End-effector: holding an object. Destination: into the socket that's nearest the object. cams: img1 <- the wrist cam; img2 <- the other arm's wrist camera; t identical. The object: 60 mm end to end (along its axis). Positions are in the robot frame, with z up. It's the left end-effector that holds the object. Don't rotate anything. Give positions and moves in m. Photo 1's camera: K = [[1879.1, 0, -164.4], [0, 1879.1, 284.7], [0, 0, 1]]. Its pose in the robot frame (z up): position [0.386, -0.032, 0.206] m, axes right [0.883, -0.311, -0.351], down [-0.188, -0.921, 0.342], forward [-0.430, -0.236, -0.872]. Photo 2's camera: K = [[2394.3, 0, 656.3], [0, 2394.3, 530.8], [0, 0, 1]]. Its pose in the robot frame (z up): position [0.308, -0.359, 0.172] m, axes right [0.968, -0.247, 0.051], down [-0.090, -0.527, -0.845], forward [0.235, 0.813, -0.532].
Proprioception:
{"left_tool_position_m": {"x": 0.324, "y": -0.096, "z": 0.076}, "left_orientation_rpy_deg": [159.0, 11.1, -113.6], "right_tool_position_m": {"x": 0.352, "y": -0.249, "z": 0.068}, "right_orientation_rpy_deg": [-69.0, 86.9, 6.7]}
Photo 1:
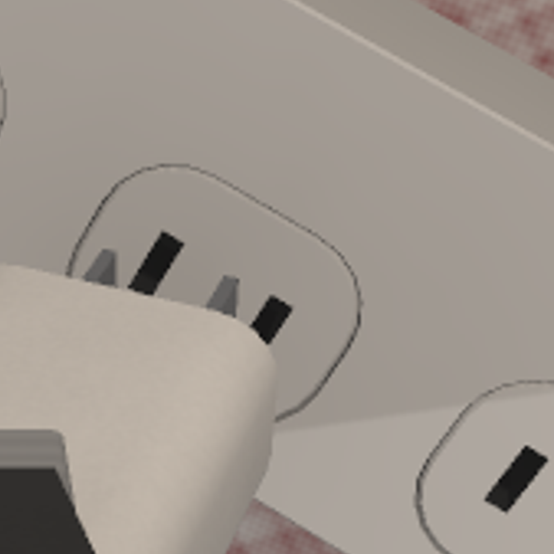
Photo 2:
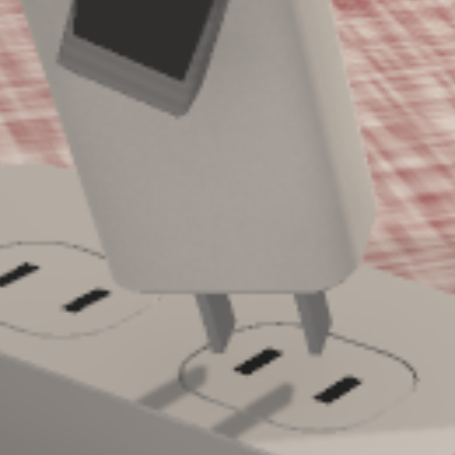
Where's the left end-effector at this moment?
{"x": 0.324, "y": -0.096, "z": 0.076}
